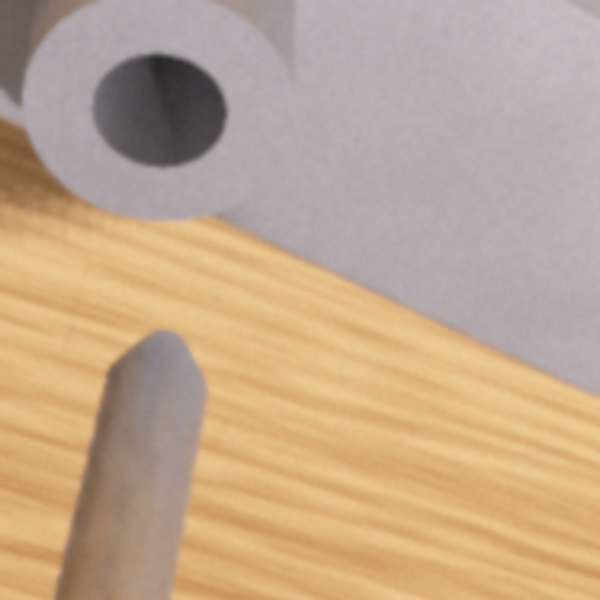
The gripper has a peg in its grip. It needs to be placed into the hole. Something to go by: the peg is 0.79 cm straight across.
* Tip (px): [165, 346]
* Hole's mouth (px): [159, 112]
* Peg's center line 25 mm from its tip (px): [115, 585]
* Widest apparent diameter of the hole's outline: 136 px
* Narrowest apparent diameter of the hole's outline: 113 px
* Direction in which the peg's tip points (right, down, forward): [0.09, -0.72, 0.68]
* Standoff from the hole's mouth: 11.8 mm
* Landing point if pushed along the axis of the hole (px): [170, 251]
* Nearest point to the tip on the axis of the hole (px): [153, 206]
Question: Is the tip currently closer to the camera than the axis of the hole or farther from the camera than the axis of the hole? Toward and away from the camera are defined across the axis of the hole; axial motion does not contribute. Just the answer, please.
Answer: Farther
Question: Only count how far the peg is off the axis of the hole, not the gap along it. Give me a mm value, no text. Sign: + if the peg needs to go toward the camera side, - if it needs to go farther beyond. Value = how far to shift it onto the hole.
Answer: 13.3
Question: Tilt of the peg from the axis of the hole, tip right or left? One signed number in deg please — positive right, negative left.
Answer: +6
